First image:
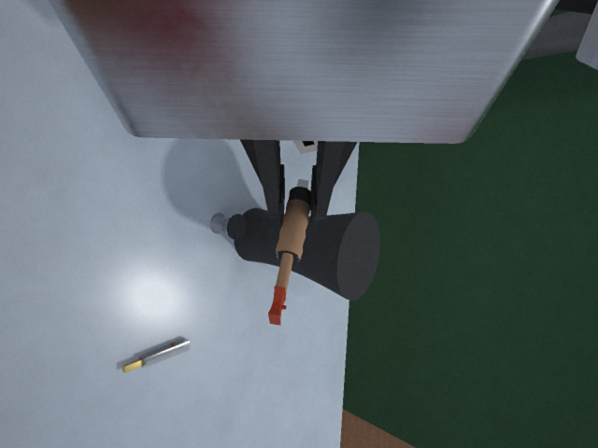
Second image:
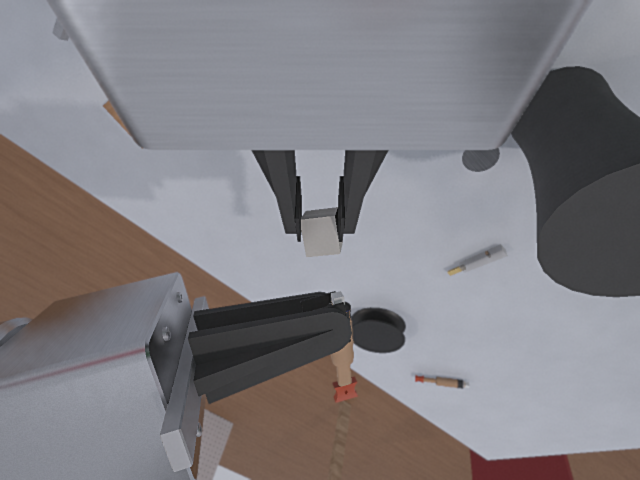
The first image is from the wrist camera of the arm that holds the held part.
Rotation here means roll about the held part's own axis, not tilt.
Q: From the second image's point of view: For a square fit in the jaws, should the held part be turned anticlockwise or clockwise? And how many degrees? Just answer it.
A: 0°
